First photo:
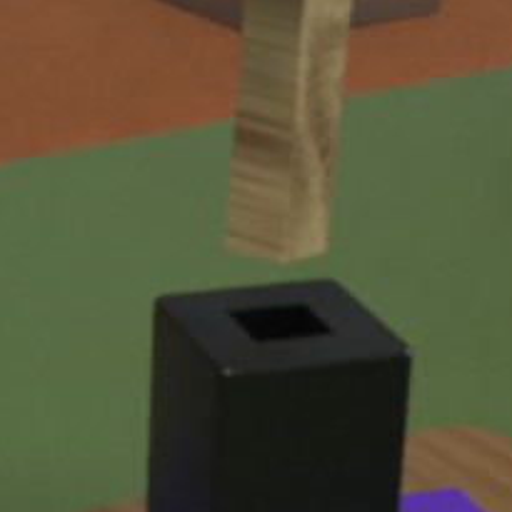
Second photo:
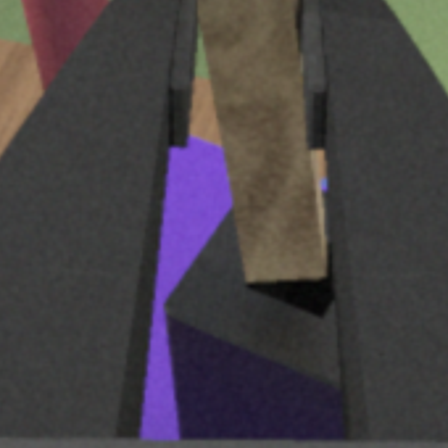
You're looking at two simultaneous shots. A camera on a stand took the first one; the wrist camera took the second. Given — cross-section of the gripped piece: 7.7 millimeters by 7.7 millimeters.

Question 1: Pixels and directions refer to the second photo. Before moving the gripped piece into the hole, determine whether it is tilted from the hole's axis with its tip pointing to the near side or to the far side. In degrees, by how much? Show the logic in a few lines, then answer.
If it were straight, the gripped piece would be seen about 38° from end-on
It's seen about 38° from end-on
Its back end leans 38 - 38 = 0°
Answer: 0°
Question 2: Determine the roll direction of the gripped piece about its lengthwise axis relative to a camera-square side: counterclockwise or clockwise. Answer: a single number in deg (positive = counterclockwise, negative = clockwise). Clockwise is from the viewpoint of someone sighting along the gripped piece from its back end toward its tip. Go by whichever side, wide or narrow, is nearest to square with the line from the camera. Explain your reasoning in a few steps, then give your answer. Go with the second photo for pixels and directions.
Across its tip, its midline runs from (246, 249) to (325, 245)
Square to the camera, that would run from (247, 253) to (324, 241)
So it's rolled about 6° clockwise
Answer: -6
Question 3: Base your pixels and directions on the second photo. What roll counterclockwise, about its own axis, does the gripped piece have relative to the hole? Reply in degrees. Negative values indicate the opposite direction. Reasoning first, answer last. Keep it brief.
Across its tip, its midline runs from (246, 249) to (325, 245)
Matched to the hole, that would run from (251, 235) to (320, 260)
So it's rolled about 28° counterclockwise
Answer: +28
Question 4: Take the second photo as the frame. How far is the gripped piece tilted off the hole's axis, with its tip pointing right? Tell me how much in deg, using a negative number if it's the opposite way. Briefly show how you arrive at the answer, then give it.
Tip at (285, 247)
30 mm back along its center line: (253, 30)
If it were straight, that would be at (279, 25)
The difference has a component of 25.8 px left
At about 11.82 px/mm, that's 25.8 / 11.82 = 2.2 mm
Its back end leans asin(2.2 / 30) = 4° that way, so its tip points right
Answer: +4
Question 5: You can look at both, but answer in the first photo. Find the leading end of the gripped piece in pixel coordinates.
(275, 248)
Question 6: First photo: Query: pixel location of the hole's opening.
(280, 321)
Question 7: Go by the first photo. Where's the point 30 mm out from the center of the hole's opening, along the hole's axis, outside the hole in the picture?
(296, 47)
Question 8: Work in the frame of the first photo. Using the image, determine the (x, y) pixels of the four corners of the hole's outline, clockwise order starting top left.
(226, 310), (302, 302), (335, 333), (257, 341)
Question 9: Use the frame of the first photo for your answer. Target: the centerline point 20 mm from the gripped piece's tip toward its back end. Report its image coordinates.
(292, 63)
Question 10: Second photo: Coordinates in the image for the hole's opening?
(303, 270)
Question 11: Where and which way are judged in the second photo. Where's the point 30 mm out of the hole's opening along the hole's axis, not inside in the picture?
(299, 62)
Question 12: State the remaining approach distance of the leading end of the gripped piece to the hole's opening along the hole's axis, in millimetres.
7.1 mm
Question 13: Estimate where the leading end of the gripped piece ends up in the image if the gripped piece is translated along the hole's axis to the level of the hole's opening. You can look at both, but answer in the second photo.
(287, 291)
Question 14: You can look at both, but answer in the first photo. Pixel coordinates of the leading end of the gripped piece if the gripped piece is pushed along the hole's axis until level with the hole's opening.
(271, 310)
